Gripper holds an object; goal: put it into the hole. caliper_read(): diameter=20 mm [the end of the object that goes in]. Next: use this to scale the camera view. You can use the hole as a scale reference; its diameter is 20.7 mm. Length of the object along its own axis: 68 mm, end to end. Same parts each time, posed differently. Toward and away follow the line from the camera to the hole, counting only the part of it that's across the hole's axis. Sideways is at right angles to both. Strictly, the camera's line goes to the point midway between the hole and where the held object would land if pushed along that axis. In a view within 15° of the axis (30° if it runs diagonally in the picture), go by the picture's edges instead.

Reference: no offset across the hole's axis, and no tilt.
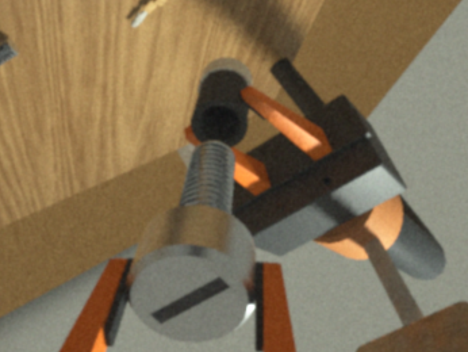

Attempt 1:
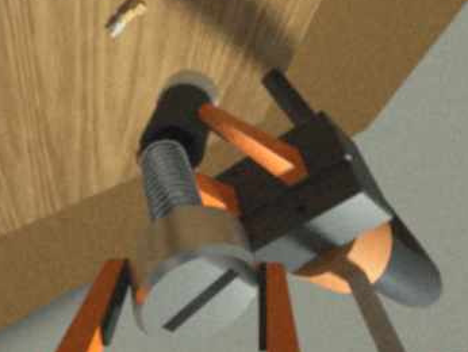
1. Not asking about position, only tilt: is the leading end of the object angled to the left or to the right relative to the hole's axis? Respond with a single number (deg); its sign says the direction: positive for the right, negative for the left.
-21
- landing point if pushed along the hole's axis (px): [164, 153]
